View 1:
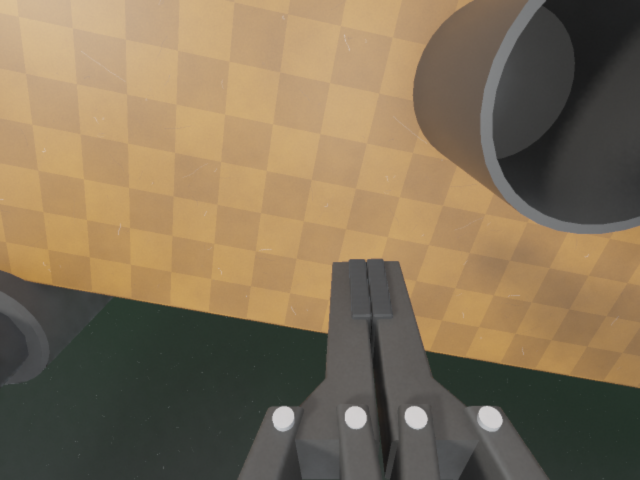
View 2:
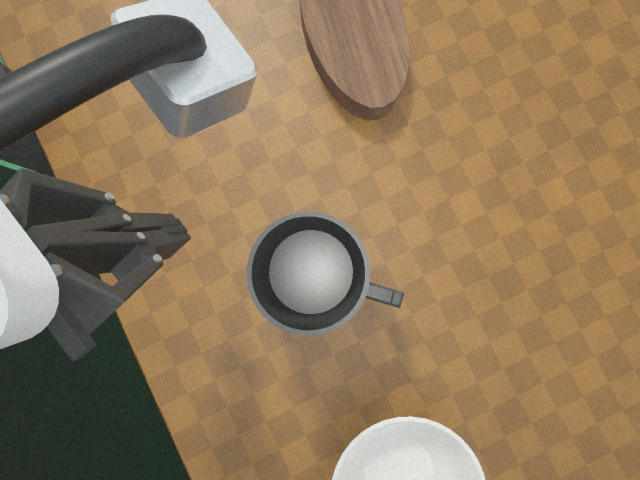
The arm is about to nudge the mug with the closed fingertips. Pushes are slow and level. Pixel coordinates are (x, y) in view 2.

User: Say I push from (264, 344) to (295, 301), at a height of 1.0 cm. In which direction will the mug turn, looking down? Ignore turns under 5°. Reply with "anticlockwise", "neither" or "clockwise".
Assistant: neither
